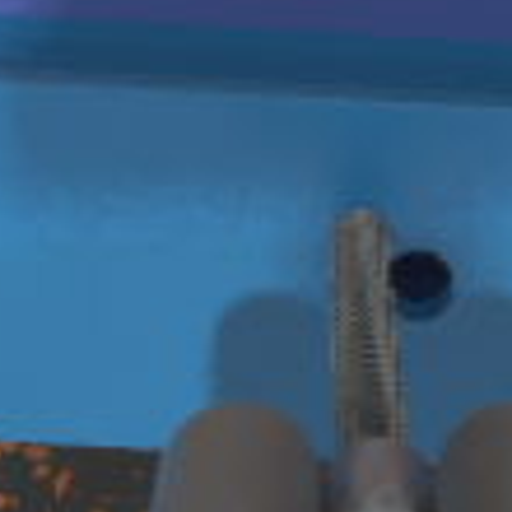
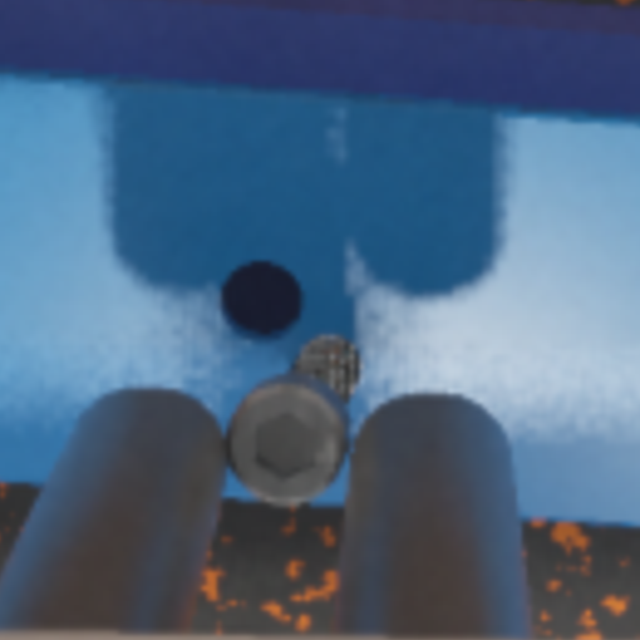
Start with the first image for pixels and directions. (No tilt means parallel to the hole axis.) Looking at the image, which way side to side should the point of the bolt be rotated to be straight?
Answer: Right
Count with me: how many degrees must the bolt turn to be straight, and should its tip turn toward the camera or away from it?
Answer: 5 degrees, away from the camera.
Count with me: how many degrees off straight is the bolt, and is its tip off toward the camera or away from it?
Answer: 5 degrees, toward the camera.
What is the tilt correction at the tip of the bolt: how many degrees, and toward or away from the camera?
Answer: 5° away from the camera
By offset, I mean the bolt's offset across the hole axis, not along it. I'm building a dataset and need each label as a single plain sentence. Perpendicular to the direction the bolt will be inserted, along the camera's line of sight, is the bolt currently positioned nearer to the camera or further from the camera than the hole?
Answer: It is positioned nearer to the camera.
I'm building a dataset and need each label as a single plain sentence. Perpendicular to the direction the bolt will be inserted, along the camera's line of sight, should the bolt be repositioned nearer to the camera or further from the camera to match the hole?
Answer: It should be repositioned further from the camera.
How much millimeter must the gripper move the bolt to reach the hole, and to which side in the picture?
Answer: 5 mm to the right
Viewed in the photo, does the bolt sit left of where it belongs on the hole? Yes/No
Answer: Yes
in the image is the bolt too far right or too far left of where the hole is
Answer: too far left
